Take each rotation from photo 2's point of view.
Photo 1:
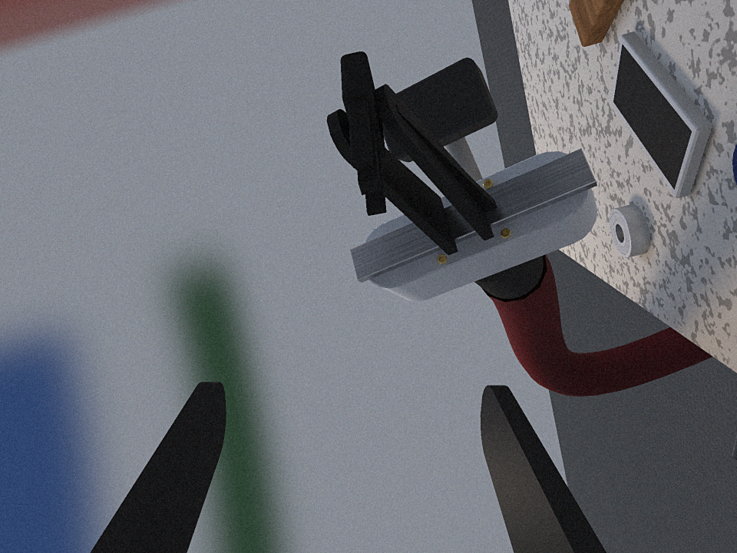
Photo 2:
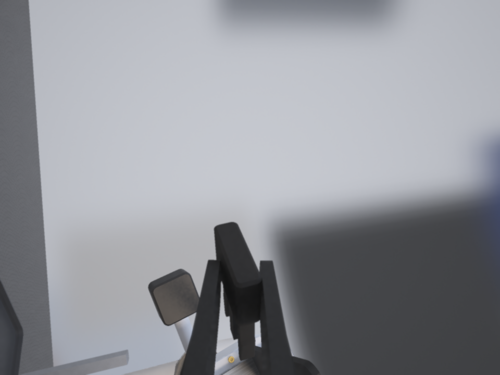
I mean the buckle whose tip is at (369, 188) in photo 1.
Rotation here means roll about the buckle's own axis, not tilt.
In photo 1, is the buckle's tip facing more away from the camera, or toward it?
toward
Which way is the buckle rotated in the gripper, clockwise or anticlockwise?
anticlockwise
